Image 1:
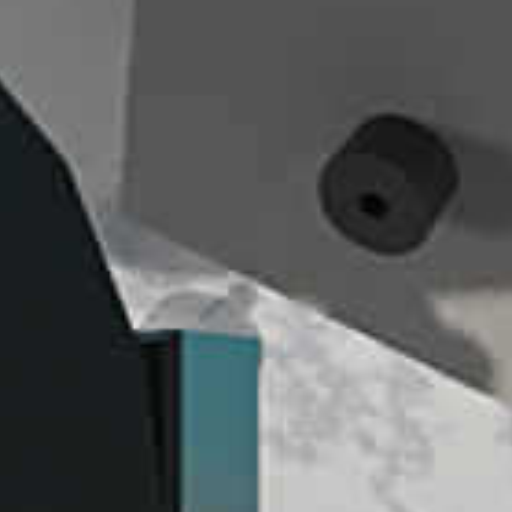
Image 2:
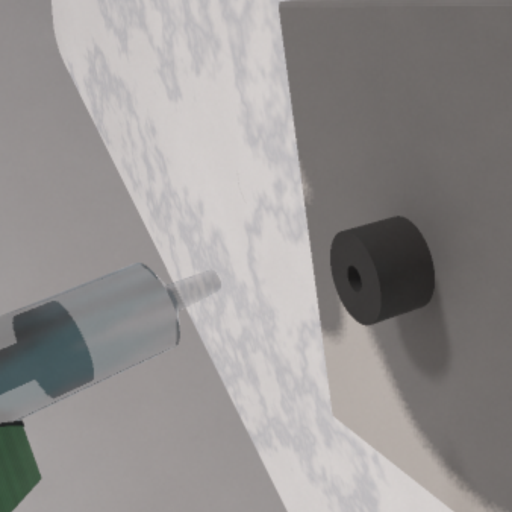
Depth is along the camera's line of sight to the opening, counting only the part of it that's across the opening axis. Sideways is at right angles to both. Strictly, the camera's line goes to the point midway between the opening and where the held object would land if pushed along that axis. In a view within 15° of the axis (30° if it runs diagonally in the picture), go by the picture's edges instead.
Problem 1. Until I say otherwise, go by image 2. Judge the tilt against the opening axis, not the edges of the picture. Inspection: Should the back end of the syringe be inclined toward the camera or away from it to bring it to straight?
The back end should be inclined 7.5° away from the camera.
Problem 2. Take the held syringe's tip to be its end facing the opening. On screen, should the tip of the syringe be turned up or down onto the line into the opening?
down
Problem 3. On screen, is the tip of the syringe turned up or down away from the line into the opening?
up
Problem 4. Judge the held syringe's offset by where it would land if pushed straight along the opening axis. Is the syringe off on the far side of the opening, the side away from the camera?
No
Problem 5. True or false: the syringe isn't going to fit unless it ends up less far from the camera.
False
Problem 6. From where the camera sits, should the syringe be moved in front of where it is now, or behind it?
behind
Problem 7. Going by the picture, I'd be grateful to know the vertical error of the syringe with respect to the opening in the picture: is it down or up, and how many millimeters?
Up, 7.0 mm
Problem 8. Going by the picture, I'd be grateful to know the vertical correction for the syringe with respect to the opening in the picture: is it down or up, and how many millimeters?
Down, 7.0 mm
